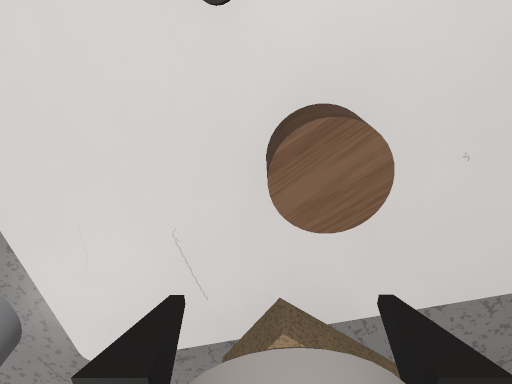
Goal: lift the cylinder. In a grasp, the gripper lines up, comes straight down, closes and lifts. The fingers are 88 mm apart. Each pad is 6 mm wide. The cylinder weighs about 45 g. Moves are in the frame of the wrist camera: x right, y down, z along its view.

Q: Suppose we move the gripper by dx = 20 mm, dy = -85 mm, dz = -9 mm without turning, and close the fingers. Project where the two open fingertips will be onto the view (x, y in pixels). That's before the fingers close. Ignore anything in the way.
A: (226, 109) and (432, 107)

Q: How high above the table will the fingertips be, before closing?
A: 23 mm

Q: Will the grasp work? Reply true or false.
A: false

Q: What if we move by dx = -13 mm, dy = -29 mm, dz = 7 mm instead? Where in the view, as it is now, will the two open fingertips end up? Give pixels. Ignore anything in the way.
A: (160, 232) and (344, 232)

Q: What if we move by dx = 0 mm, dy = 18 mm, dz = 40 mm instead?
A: (199, 307) and (352, 307)

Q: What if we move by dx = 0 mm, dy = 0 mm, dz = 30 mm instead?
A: (196, 281) and (358, 281)
